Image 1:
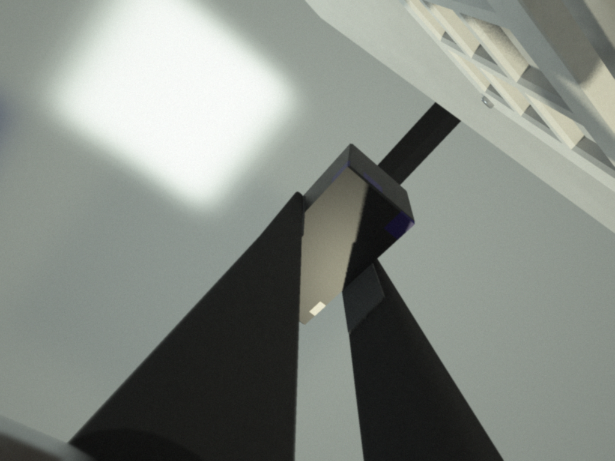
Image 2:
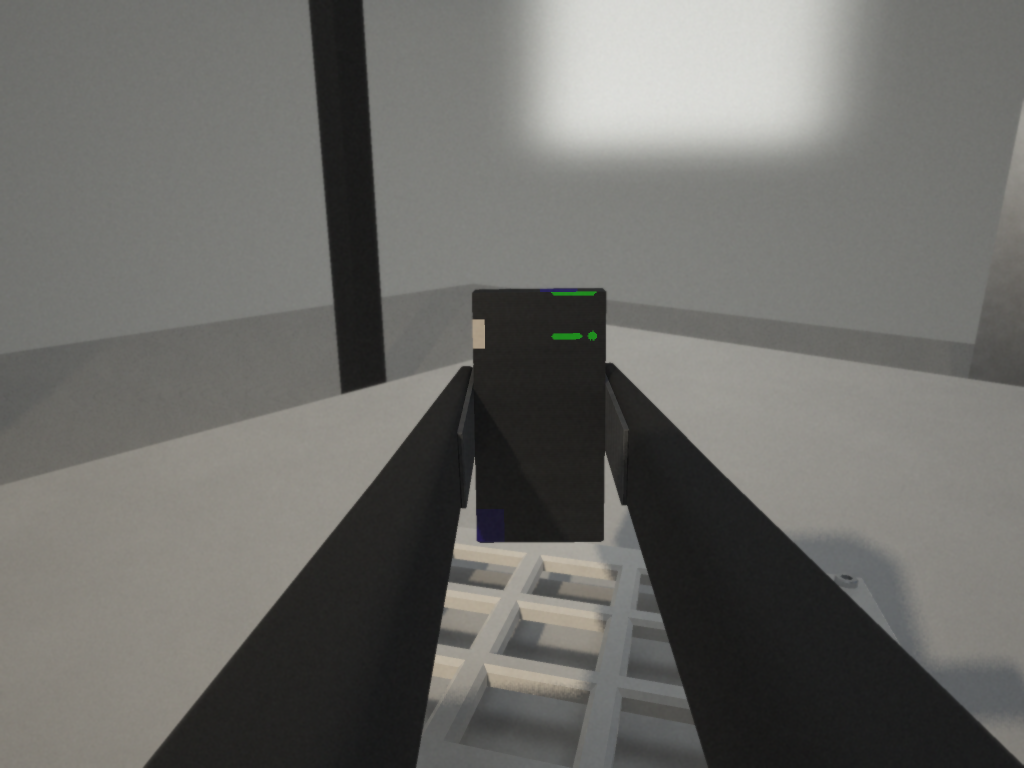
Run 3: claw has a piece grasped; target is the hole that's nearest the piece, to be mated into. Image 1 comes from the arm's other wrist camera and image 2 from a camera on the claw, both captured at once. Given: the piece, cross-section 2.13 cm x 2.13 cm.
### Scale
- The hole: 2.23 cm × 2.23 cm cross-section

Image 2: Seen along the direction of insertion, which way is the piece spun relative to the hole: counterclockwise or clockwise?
It's spun counterclockwise.

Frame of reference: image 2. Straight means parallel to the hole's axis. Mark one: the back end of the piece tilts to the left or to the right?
left

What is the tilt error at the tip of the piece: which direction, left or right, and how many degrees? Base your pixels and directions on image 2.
Right, 2°

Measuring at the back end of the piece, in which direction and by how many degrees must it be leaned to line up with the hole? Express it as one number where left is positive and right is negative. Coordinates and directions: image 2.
-2°

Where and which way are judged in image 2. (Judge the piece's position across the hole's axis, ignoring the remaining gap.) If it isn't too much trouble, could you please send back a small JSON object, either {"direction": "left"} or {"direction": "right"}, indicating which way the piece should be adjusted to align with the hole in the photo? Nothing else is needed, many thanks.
{"direction": "left"}

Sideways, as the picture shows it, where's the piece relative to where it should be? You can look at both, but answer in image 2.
Too far right
